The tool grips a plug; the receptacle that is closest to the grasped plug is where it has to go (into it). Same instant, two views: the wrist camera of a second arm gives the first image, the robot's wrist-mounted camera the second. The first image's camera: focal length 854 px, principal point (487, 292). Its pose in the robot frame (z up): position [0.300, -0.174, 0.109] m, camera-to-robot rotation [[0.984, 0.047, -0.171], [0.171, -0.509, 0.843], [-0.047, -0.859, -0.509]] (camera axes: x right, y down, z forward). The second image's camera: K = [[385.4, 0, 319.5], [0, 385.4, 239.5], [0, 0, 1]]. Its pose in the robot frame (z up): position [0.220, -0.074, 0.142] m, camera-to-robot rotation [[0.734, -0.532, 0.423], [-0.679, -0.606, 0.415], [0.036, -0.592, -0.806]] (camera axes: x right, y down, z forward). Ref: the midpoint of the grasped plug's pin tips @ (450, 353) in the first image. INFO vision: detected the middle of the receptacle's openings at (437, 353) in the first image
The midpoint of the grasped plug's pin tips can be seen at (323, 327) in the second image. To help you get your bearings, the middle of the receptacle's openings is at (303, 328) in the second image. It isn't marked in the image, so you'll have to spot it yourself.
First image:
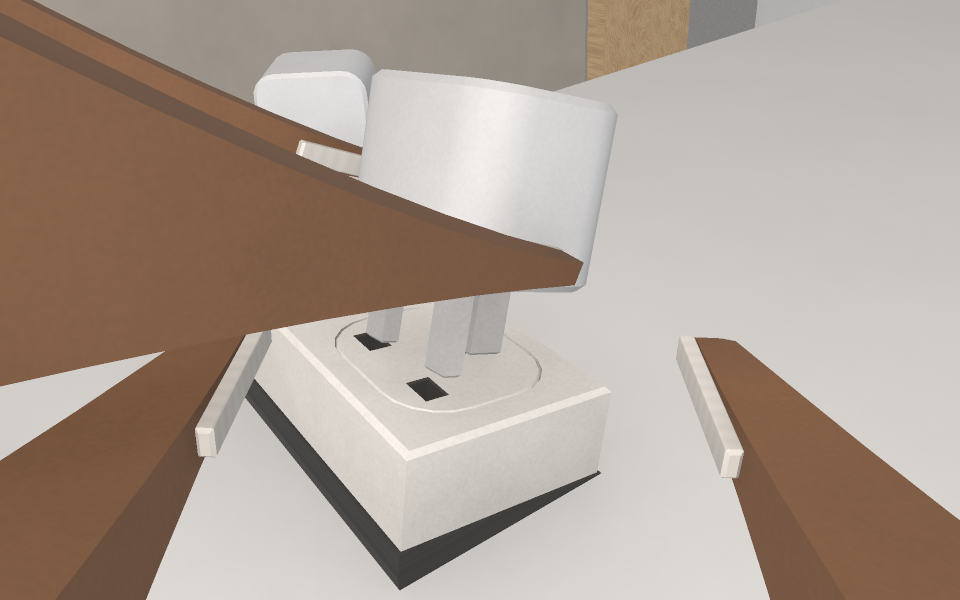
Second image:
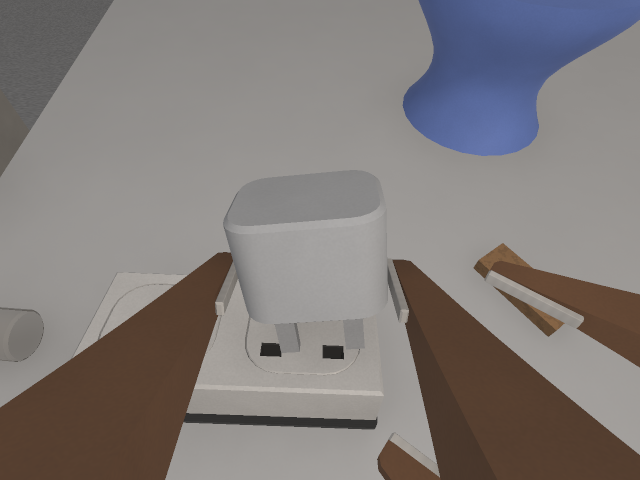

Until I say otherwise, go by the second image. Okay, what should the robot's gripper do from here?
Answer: Tilt the plug's back end 8.8° right and 11.6° toward the camera, pivoting on its tip. Move the plug 0.73 cm left and 0.20 cm away from the camera. Then push it straight in.

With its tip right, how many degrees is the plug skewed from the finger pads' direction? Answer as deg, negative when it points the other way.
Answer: 8.7
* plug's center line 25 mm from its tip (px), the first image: (469, 231)
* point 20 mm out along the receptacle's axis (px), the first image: (444, 266)
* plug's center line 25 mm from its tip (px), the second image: (315, 272)
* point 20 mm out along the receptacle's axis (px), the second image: (304, 294)
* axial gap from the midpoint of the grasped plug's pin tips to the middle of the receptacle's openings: 0.42 cm
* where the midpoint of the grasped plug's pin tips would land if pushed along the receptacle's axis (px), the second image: (323, 333)
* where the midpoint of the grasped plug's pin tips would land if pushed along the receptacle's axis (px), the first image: (448, 371)

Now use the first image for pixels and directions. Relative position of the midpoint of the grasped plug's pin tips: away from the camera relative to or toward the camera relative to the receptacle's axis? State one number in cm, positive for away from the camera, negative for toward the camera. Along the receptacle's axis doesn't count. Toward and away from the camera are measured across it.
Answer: -0.71
